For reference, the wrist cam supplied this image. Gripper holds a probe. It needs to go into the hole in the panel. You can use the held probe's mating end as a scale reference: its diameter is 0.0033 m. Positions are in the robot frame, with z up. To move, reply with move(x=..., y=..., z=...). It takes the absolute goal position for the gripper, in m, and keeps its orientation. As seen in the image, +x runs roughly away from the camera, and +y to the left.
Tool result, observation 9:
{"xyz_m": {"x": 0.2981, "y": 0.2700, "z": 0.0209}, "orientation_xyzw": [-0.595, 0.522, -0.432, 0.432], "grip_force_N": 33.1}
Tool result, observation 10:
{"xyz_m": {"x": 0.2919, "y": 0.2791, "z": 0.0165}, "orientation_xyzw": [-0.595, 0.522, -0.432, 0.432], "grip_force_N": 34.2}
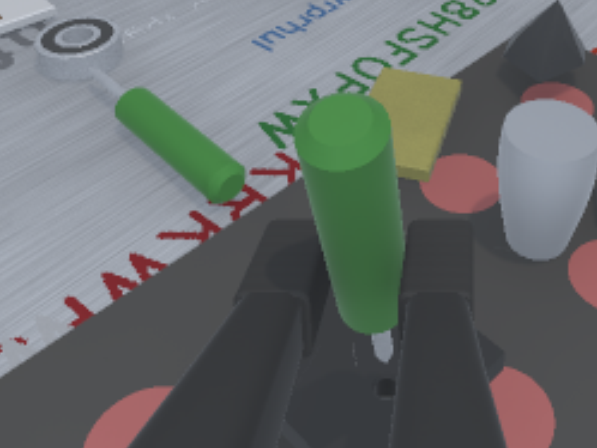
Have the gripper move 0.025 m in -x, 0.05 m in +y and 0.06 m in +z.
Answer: move(x=0.2669, y=0.3291, z=0.0765)
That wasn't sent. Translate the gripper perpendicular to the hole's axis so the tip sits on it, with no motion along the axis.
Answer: move(x=0.2903, y=0.2787, z=0.0165)
